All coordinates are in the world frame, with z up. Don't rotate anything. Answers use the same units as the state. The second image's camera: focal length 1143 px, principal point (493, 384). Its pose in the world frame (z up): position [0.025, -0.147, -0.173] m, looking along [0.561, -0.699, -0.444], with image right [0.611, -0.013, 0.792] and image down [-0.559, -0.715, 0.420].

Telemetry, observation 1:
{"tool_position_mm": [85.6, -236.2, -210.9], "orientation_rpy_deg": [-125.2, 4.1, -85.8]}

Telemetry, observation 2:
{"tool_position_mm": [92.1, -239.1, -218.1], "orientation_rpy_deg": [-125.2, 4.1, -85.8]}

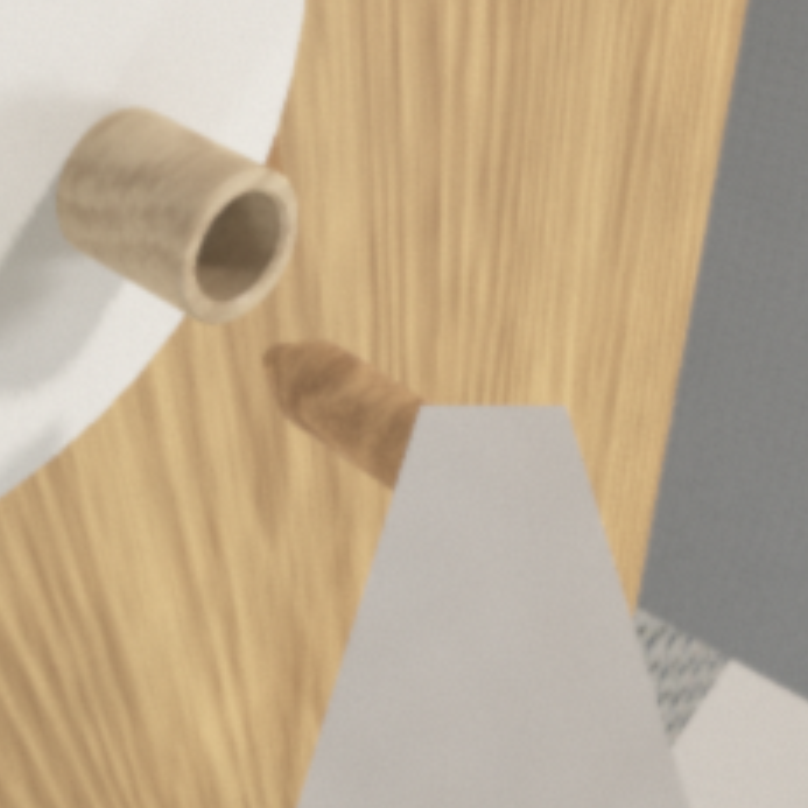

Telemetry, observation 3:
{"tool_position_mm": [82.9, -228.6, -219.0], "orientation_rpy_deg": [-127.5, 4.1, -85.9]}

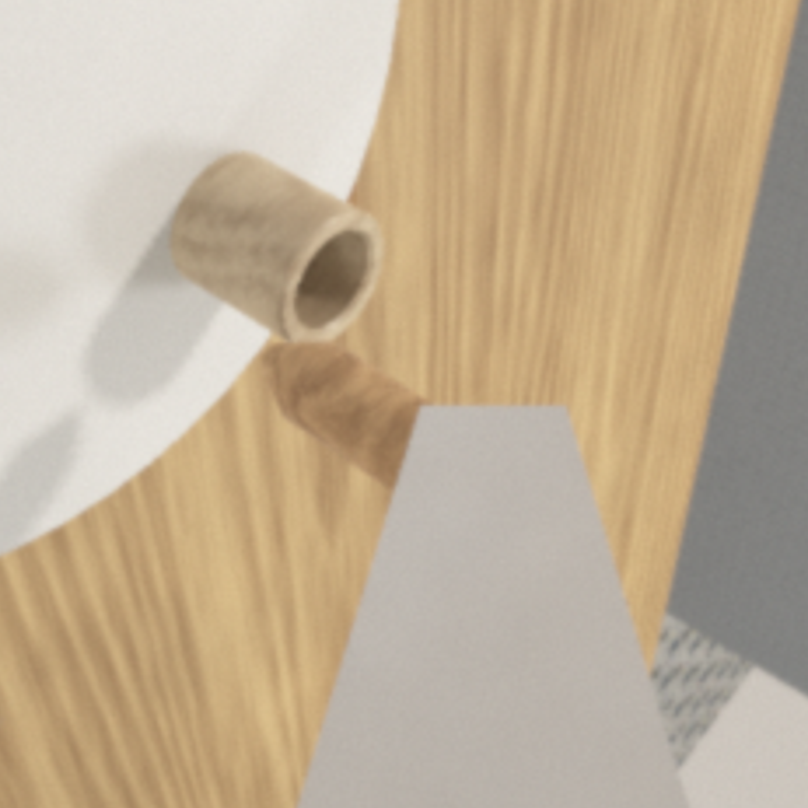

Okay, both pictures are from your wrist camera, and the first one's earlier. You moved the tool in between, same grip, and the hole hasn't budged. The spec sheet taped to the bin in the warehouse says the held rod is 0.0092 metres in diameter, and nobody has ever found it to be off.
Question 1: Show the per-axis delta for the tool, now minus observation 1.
[-2.7, 7.6, -8.1]
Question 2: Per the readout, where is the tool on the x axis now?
82.9
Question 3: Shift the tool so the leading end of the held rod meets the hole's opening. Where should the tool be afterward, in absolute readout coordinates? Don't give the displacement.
[93.1, -225.6, -219.3]
